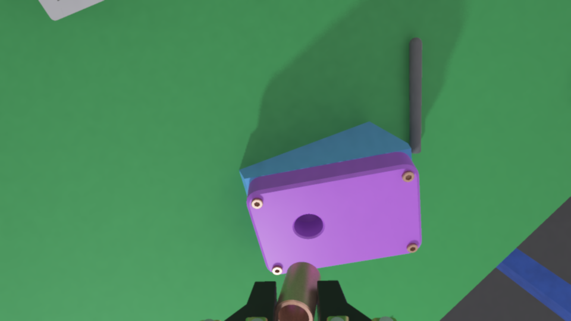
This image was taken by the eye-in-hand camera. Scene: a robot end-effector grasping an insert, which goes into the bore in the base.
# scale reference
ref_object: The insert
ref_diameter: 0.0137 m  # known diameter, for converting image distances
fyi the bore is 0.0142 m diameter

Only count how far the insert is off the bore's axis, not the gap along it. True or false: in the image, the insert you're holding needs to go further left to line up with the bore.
False
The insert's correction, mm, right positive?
3.9 mm
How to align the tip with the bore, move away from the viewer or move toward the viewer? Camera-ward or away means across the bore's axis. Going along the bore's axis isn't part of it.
away
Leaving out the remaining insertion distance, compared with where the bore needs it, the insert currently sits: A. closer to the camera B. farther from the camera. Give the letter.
A
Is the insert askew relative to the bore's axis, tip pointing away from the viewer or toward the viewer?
away
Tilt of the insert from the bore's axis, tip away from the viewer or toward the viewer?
away
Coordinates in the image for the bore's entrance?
[308, 226]
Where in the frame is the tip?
[303, 276]
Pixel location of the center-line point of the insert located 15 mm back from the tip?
[297, 302]
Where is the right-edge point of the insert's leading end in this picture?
[320, 277]
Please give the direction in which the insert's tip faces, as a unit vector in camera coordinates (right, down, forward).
[0.17, -0.32, 0.93]
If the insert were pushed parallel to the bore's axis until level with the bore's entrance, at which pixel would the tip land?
[299, 218]
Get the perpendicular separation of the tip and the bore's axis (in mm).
6.8
